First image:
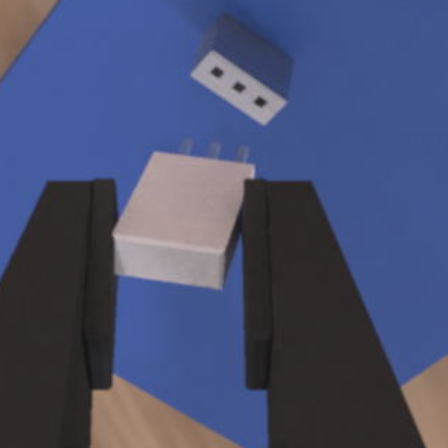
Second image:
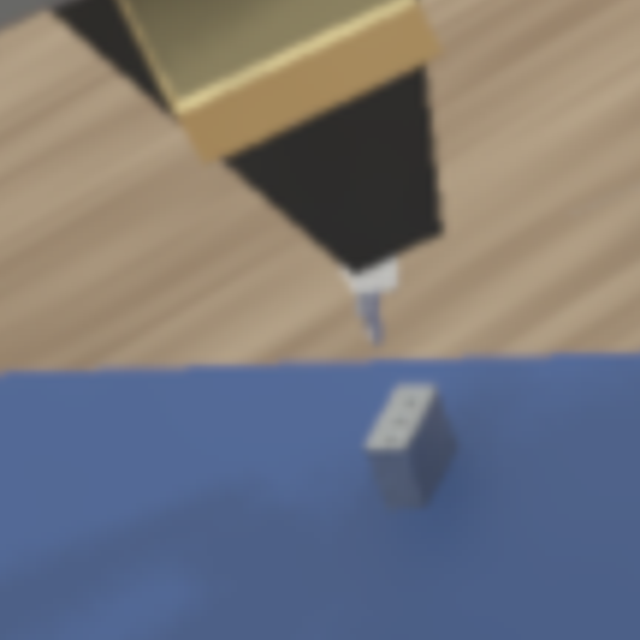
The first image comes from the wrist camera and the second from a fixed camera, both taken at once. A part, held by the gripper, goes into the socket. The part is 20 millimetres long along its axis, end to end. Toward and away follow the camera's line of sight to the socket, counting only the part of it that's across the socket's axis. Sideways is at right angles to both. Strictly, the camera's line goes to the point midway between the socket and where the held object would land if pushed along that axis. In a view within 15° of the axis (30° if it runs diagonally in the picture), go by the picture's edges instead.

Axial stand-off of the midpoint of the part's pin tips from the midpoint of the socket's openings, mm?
9.1 mm

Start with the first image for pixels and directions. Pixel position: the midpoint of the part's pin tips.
(215, 146)

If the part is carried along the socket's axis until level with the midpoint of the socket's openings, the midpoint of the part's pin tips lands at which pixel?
(231, 86)

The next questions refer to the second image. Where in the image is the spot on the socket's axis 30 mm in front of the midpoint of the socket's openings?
(296, 132)

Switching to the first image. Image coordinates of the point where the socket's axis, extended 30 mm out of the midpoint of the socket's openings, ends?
(181, 317)

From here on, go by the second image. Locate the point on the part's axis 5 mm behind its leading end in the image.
(364, 277)

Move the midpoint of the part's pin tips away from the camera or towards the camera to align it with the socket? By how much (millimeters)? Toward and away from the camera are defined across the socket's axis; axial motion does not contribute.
towards, 0.7 mm

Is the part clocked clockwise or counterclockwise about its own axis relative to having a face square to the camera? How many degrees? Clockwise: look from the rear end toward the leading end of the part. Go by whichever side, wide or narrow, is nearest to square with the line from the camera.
Can't tell exactly from this view: somewhere between 12° clockwise and 25° counterclockwise. I'd look again from closer, or from another side.

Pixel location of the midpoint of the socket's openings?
(400, 417)

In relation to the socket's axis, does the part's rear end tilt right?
yes

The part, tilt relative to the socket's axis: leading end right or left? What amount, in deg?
left, 12°

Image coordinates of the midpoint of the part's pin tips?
(369, 329)

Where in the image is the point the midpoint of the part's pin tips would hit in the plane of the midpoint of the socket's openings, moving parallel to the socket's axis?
(400, 412)

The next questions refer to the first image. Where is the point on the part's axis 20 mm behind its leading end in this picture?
(167, 260)

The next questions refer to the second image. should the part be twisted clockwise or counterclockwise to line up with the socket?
clockwise

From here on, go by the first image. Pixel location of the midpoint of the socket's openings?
(238, 88)
